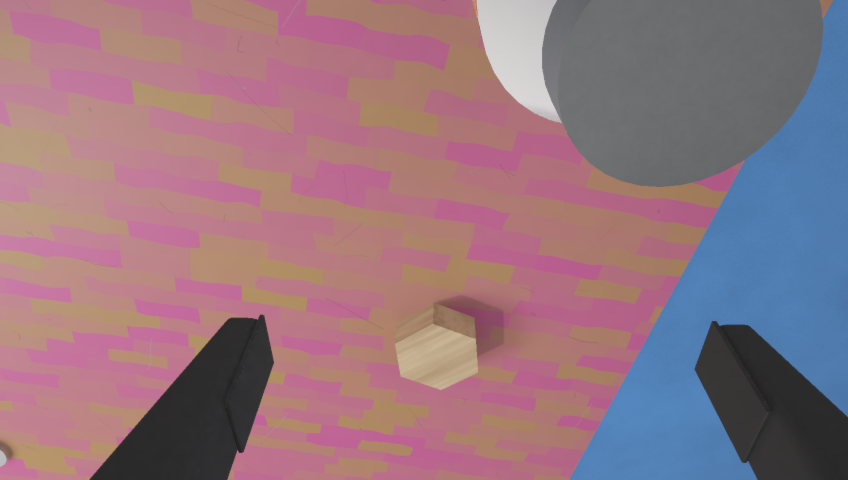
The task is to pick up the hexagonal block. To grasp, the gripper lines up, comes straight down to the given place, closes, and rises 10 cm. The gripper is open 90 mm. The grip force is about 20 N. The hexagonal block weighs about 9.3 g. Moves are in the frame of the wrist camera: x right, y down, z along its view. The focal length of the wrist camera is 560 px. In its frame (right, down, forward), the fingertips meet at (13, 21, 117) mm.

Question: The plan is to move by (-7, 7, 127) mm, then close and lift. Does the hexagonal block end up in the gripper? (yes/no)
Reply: no
